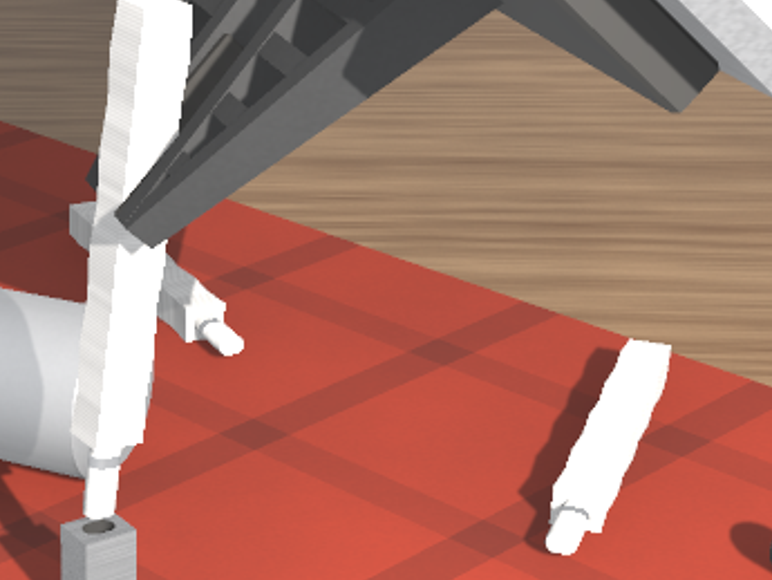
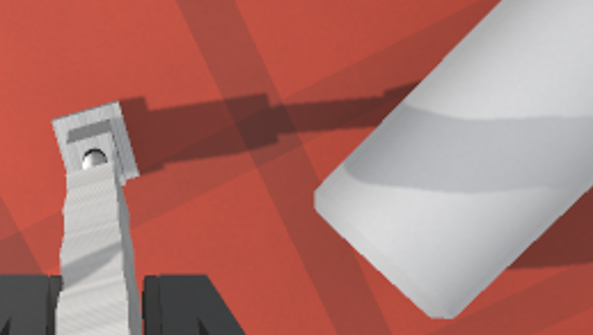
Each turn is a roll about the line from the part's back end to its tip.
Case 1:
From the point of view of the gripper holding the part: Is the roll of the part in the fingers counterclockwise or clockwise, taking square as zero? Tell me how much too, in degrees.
16 degrees counterclockwise

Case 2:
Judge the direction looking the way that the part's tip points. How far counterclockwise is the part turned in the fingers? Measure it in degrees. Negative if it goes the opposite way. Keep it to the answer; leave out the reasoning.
16

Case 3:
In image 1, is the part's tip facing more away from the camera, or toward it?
away
